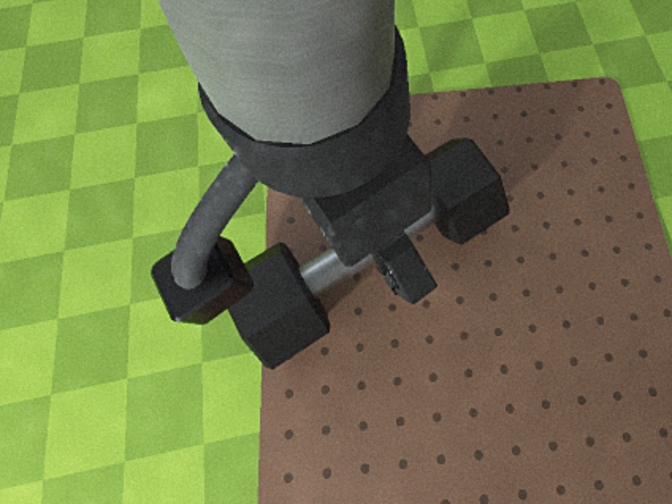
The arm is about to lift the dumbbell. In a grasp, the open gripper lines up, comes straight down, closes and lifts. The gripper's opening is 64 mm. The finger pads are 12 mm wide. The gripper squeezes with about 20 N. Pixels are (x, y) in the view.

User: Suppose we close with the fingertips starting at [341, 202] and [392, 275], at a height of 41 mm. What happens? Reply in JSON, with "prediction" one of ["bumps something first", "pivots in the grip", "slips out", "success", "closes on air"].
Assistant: {"prediction": "slips out"}
